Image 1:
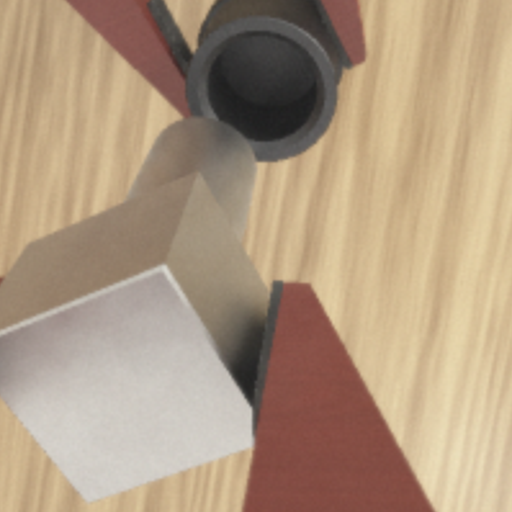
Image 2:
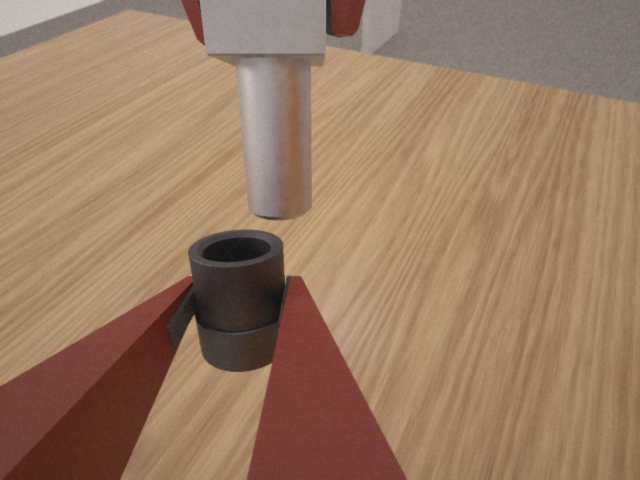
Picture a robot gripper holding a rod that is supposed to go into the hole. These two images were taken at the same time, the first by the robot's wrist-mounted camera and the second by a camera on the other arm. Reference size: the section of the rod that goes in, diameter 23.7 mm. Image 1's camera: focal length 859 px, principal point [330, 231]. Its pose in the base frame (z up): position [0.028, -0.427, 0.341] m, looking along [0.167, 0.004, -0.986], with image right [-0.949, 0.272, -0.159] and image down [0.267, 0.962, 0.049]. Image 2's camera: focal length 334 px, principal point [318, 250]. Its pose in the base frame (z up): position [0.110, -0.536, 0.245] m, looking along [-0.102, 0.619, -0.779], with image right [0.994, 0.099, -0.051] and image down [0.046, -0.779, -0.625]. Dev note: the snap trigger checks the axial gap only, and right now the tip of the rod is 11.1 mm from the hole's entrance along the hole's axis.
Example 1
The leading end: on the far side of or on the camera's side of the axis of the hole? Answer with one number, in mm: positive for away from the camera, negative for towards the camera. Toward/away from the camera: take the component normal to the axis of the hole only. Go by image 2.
3.1
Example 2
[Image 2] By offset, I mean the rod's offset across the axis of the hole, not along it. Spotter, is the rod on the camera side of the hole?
No
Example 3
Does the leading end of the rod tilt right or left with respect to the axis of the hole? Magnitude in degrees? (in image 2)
0 degrees
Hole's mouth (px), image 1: [261, 93]
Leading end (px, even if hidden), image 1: [204, 163]
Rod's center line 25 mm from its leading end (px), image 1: [185, 216]
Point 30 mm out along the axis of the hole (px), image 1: [247, 145]
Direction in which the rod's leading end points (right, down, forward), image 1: [0.02, -0.48, 0.88]
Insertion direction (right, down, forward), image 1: [0.02, -0.48, 0.88]
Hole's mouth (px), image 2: [236, 245]
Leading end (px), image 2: [280, 211]
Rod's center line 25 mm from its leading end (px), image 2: [277, 142]
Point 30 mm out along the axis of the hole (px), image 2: [227, 163]
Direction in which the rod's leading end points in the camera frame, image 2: [0.00, 0.91, 0.41]
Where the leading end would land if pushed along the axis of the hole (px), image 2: [281, 239]
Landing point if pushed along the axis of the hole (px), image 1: [211, 143]
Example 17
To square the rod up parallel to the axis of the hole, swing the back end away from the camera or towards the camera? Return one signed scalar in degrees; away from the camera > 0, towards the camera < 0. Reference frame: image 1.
0
